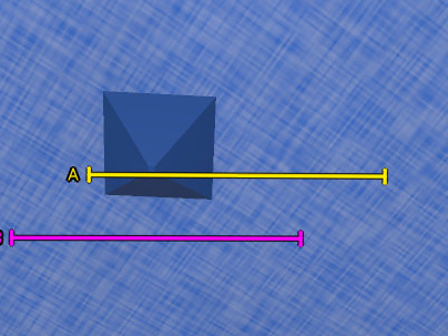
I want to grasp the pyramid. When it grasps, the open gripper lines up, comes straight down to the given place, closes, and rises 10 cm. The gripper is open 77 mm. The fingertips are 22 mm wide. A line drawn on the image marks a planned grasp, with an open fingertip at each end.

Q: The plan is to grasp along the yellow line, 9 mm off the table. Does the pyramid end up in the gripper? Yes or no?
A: No
